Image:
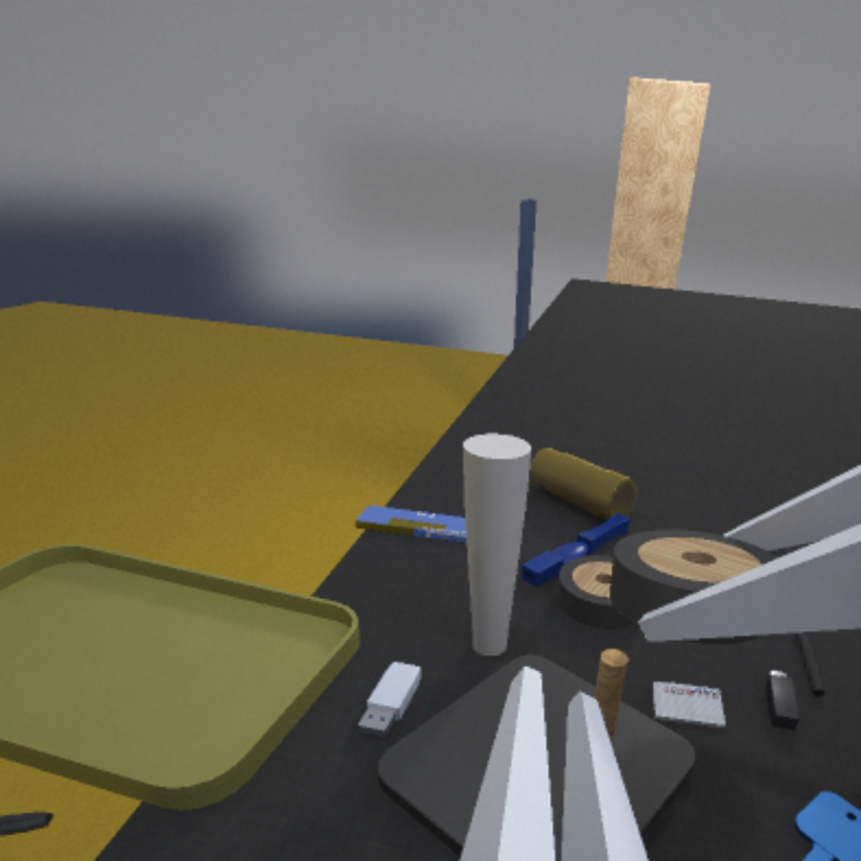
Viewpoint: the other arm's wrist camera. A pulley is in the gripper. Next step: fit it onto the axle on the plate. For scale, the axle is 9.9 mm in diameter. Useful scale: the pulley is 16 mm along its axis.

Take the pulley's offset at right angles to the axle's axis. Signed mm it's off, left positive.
-21 mm

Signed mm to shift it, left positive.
21 mm

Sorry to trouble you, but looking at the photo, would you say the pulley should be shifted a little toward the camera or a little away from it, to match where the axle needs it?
away

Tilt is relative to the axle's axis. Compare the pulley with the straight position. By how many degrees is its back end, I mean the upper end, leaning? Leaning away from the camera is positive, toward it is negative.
+8°

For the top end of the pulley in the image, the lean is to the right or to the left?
left

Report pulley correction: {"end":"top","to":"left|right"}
{"end":"top","to":"right"}

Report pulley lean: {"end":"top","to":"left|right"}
{"end":"top","to":"left"}
